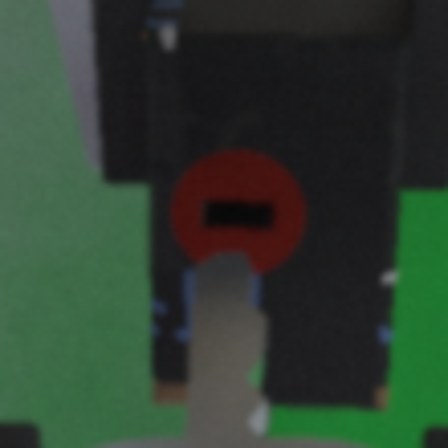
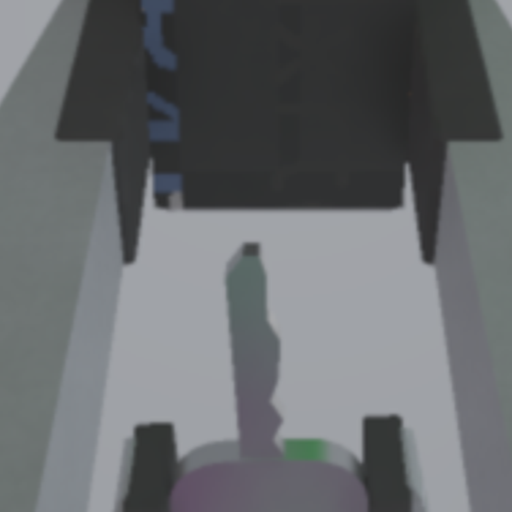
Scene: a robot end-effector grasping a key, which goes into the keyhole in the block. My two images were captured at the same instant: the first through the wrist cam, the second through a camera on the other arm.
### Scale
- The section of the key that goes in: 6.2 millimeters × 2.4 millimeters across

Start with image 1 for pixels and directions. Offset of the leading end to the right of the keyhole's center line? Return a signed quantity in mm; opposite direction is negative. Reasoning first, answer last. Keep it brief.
Leading end at (232, 264), keyhole at (238, 214)
Gap along the axis ≈ 14.7 mm
Pushed straight in, it lands at (240, 198)
Its miss has a component of 0.2 px to the right
Scale that way ≈ 11.0 px/mm
Offset = 0.2 / 11.0 = 0.0 mm
Answer: 0.0
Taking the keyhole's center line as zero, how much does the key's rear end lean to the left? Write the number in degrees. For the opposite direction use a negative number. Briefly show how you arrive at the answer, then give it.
Leading end at (232, 264)
20 mm back along its center line: (231, 381)
If it were straight, that would be at (219, 376)
The difference has a component of 13.1 px to the right
At about 13.64 px/mm, that's 13.1 / 13.64 = 1.0 mm
Its rear end leans asin(1.0 / 20) = 3° that way, so its leading end points to the left
Answer: -3
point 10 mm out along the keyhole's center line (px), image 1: (232, 259)
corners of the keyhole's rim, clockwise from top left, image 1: (202, 199), (274, 201), (274, 229), (202, 227)
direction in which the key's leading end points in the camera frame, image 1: [0.02, -0.56, 0.83]
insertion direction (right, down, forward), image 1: [0.07, -0.54, 0.84]
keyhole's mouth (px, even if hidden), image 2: (248, 127)
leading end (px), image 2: (251, 249)
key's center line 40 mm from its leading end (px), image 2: (269, 502)
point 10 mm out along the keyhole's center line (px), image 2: (249, 205)
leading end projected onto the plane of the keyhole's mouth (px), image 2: (250, 135)
